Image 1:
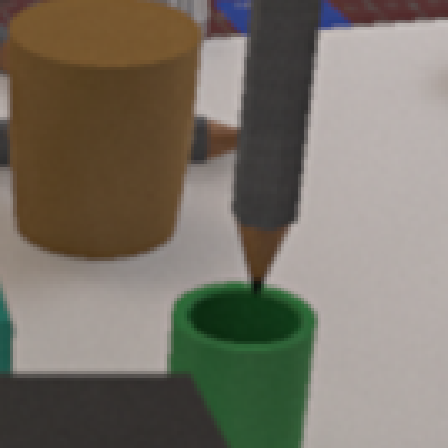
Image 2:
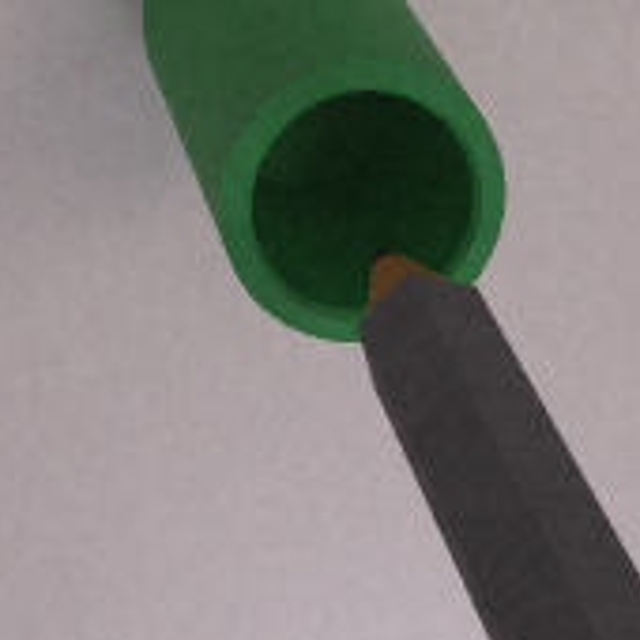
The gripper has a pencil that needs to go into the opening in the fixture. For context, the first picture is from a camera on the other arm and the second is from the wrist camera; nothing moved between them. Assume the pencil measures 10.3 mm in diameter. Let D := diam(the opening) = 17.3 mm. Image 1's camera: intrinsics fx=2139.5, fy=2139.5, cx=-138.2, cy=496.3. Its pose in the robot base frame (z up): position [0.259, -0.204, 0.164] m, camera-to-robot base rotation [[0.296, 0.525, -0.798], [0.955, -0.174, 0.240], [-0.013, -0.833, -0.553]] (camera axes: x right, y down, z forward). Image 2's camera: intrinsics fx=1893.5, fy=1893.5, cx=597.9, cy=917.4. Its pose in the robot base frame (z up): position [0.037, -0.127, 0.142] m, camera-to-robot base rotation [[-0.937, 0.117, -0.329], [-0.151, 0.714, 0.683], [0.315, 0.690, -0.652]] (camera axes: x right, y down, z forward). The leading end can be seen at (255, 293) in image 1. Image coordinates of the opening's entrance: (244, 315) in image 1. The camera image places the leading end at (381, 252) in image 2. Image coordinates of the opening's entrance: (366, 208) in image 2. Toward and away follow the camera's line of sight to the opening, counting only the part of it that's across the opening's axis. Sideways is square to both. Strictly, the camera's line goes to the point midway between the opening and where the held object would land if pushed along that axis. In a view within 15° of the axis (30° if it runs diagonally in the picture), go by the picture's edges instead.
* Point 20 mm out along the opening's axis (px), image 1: (255, 196)
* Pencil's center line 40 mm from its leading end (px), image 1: (281, 46)
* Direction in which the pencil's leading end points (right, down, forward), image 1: [0.01, 0.83, 0.56]
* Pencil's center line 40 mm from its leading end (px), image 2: (532, 549)
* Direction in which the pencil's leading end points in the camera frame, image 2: [-0.31, -0.69, 0.65]
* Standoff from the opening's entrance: 3 mm
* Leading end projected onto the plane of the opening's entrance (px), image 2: (372, 234)
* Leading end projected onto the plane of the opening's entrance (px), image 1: (254, 311)

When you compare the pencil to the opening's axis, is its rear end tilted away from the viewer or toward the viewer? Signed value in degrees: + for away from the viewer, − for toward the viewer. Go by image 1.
0

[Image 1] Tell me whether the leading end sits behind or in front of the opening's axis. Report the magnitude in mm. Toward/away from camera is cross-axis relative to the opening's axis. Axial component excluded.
Behind, 2 mm

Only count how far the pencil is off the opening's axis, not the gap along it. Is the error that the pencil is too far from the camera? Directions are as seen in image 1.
Yes

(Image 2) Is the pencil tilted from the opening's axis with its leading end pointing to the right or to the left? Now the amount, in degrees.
0 deg
